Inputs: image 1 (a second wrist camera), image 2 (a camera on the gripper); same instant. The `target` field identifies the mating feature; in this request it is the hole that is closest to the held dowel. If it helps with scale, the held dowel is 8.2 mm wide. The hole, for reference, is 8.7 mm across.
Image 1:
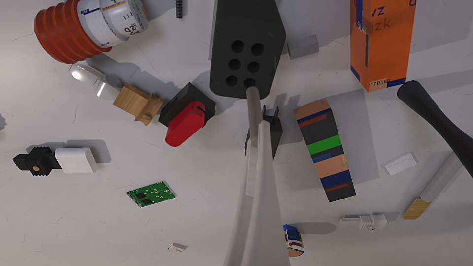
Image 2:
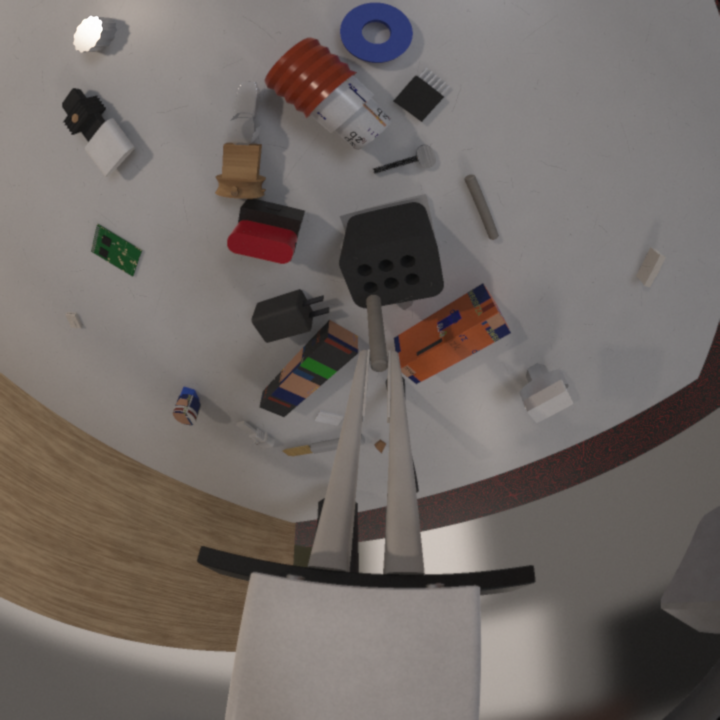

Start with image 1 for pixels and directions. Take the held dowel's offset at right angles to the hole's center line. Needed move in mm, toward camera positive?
-1.6 mm
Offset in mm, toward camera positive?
1.6 mm
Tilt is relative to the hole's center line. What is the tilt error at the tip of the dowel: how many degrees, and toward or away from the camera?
5° away from the camera
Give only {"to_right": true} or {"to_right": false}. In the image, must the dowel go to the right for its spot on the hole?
{"to_right": false}
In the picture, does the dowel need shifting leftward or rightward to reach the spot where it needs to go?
It needs shifting leftward.
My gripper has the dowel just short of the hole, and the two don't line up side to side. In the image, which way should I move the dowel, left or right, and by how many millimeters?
Left, 1.2 mm
